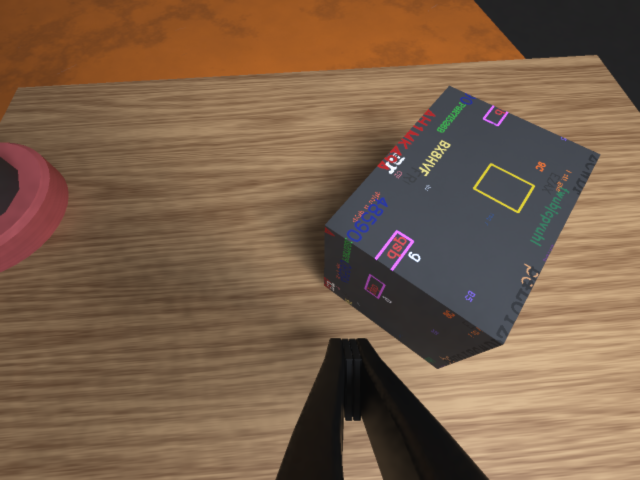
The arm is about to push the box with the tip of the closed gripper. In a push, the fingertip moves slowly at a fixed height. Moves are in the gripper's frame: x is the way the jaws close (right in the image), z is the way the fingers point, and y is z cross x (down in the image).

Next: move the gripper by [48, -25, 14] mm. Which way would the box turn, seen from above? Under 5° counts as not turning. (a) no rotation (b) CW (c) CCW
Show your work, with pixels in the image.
The push goes from [348, 364] to [458, 295].
In the image, it goes mostly right.
The center of mass is at [443, 229]. Projected to the push's height, it's at [448, 221].
The push's line passes below the center of mass.
Pushing right, below the center of mass, turns it counterclockwise.
Answer: c

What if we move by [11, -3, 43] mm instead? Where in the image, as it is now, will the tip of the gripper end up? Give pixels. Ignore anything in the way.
[362, 325]

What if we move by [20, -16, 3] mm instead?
[397, 321]

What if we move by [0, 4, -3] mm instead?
[348, 377]
